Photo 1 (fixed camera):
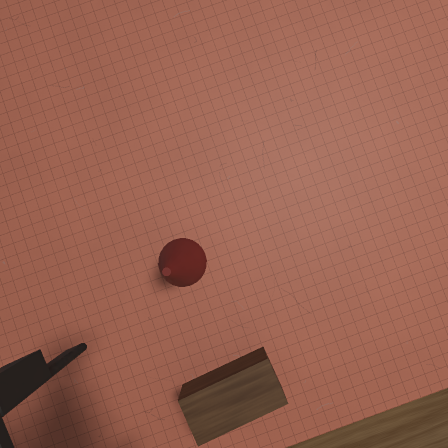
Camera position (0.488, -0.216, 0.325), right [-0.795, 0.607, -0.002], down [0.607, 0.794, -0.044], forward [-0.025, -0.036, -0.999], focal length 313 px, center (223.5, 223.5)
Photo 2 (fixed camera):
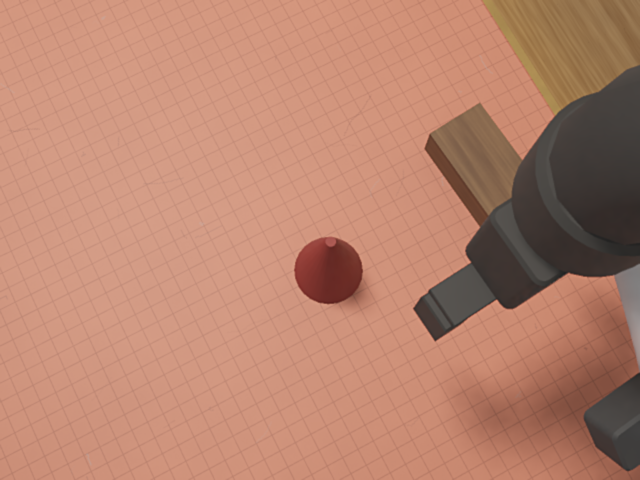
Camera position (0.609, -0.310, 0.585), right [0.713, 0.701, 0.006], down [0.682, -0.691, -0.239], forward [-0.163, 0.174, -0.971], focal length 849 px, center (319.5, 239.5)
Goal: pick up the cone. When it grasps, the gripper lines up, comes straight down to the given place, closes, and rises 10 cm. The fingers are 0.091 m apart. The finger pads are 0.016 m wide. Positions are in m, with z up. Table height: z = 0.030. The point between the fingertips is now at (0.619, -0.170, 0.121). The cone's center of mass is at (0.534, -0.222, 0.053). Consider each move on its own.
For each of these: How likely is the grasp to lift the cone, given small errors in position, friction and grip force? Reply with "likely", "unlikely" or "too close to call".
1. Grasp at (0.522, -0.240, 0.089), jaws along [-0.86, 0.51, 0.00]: unlikely
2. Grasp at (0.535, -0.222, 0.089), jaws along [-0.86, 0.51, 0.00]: likely
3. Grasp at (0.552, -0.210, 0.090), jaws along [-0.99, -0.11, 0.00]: too close to call
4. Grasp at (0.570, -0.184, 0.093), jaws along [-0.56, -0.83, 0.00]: unlikely
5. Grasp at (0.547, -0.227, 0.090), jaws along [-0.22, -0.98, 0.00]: unlikely
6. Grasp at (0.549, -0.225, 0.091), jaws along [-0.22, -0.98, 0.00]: unlikely
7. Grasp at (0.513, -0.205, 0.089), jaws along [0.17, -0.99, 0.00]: unlikely
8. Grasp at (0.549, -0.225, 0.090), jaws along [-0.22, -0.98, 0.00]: unlikely
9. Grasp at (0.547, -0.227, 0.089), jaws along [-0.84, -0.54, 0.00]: unlikely
